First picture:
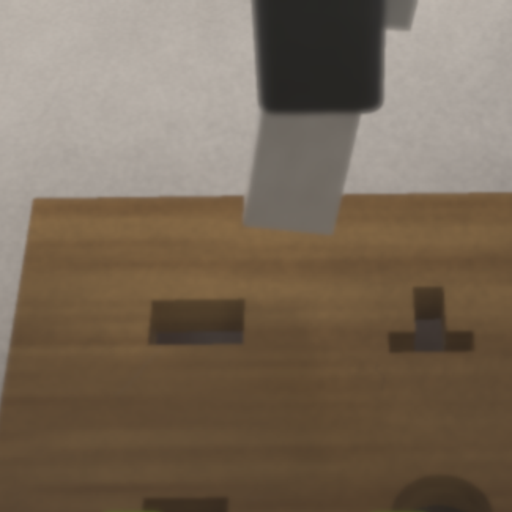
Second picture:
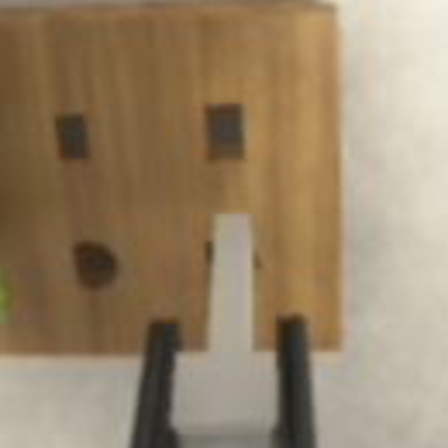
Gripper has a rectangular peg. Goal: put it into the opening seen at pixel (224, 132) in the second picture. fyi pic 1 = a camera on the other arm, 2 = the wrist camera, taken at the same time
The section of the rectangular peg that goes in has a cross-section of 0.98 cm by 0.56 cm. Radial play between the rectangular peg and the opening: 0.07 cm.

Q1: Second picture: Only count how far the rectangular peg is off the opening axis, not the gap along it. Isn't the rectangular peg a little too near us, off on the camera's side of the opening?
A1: No
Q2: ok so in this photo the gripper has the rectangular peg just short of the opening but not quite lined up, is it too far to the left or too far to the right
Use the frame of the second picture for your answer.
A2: too far to the right
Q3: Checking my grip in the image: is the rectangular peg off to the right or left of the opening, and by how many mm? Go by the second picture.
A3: Right, 3 mm
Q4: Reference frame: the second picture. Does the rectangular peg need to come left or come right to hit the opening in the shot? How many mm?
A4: Left, 3 mm
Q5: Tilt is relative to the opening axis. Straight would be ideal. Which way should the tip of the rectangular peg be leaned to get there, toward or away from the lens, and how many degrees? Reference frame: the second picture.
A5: Away from the lens, 9.5°
